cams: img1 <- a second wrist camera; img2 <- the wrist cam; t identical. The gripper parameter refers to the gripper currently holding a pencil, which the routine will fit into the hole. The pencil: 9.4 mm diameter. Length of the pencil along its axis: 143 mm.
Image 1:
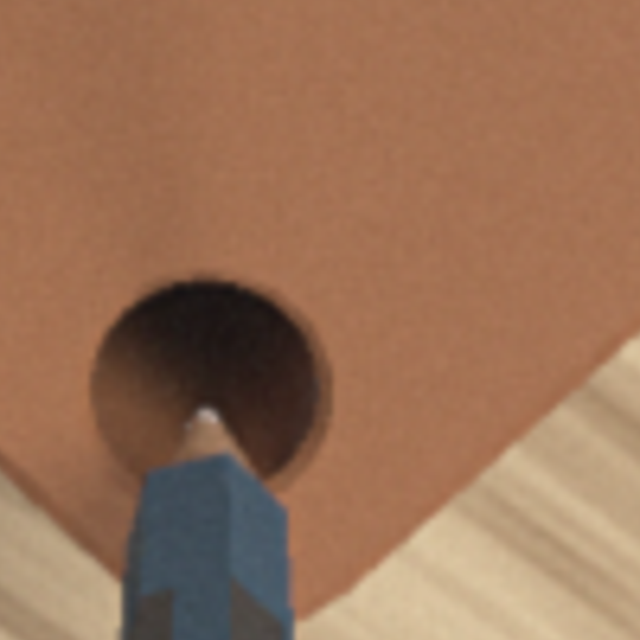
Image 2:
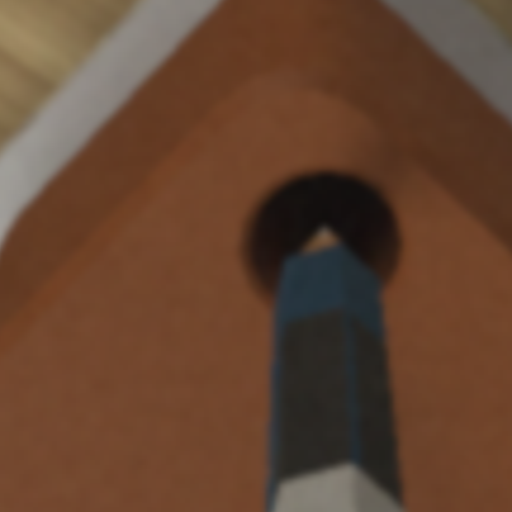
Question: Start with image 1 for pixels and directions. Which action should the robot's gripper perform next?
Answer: It's lined up and straight, so guide it straight in.
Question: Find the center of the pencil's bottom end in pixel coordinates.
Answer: (205, 415)
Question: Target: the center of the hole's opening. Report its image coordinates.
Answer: (204, 395)
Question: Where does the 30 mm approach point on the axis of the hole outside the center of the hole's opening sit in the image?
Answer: (204, 587)
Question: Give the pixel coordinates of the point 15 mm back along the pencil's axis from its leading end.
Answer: (205, 505)
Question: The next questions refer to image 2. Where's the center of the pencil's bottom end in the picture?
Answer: (324, 235)
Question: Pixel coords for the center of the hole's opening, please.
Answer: (325, 247)
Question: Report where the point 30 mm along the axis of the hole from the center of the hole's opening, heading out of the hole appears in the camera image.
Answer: (329, 351)
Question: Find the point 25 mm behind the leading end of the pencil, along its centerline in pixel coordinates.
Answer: (327, 318)
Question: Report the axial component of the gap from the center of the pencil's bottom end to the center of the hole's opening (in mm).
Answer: 0
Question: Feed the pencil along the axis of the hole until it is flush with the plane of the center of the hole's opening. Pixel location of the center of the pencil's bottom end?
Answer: (324, 235)
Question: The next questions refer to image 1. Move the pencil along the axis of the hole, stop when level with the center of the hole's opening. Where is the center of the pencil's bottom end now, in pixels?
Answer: (205, 414)
